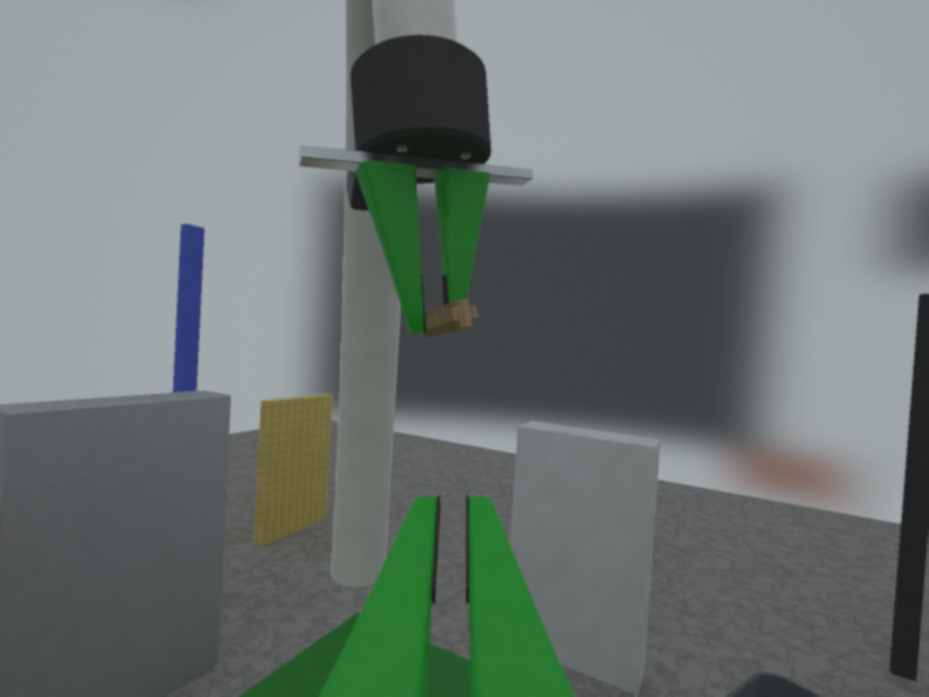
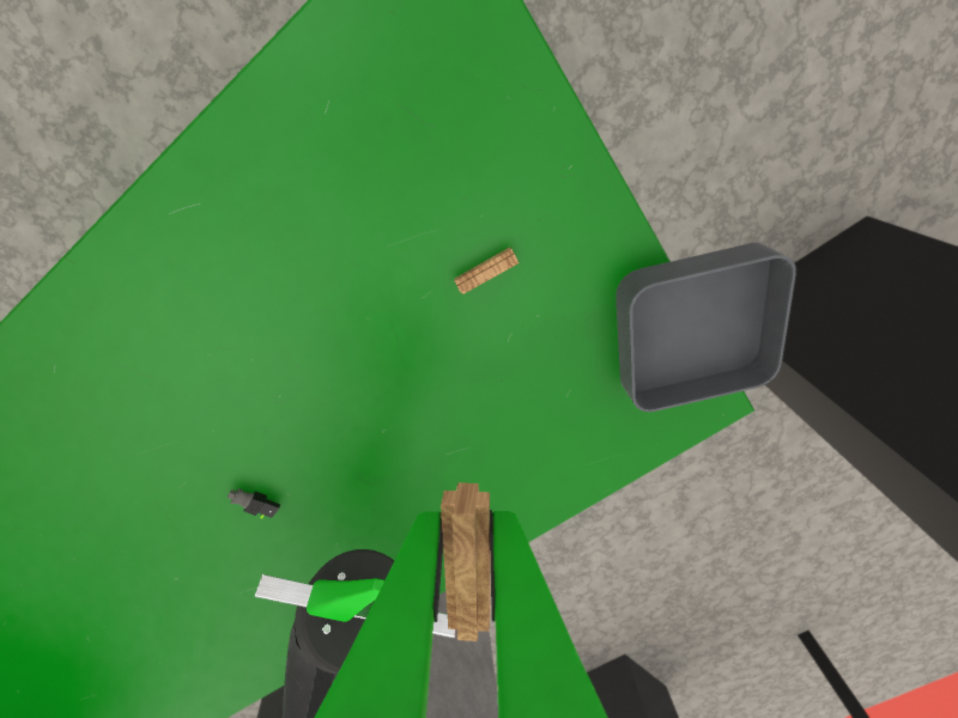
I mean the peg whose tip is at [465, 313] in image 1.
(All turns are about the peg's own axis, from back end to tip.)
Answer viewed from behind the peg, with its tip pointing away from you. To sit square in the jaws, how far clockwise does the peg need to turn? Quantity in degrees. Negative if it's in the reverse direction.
-4.5

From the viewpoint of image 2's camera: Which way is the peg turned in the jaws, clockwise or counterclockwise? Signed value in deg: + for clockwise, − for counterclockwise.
4.5

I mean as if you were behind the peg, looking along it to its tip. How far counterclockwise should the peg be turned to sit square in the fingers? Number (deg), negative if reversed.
4.5

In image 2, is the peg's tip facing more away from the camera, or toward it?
Away

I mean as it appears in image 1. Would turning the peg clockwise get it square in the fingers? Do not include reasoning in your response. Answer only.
Yes
